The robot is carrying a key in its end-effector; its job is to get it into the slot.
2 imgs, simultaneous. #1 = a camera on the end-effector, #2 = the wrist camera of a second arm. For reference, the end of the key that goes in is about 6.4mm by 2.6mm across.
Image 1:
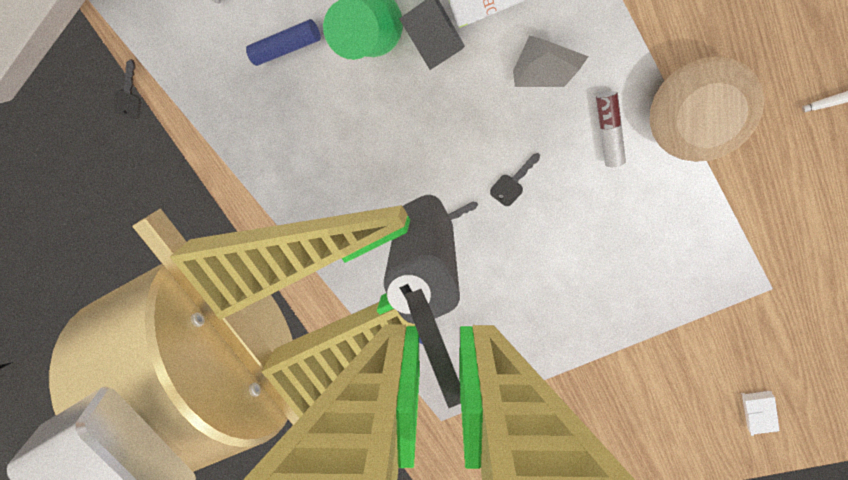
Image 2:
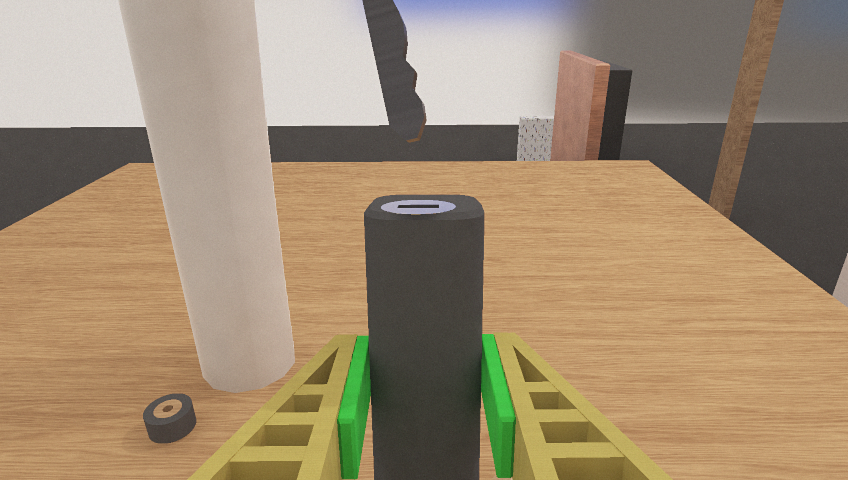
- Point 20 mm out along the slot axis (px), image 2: [416, 80]
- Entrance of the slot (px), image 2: [418, 206]
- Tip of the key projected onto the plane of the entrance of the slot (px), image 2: [413, 202]
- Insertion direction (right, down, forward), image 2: [0.01, 0.97, 0.25]
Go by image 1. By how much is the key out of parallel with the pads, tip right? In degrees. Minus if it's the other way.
-6.8
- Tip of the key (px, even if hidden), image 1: [419, 304]
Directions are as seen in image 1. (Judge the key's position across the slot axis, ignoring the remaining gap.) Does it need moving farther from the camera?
Yes.
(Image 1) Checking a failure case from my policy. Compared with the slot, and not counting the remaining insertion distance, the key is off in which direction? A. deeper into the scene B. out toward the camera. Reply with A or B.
B
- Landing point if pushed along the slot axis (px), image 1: [419, 286]
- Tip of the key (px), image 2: [413, 140]
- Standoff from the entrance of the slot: 10.6 mm
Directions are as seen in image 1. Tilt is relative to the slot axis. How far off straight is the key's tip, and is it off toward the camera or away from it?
17.3°, away from the camera
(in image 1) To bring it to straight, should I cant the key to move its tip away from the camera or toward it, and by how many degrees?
Tip toward the camera, 17.3°
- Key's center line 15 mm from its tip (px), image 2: [394, 52]
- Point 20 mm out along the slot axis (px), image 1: [405, 332]
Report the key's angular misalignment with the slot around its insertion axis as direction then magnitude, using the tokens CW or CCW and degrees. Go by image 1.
CW 6.7
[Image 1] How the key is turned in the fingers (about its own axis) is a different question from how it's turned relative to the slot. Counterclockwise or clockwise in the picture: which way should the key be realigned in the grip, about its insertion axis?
clockwise
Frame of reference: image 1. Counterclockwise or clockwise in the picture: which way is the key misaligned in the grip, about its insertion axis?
counterclockwise
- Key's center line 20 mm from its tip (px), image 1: [425, 323]
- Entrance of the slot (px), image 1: [408, 294]
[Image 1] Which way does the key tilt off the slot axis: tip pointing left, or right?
Left
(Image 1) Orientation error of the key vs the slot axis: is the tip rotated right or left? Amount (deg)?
Left, 4.8°
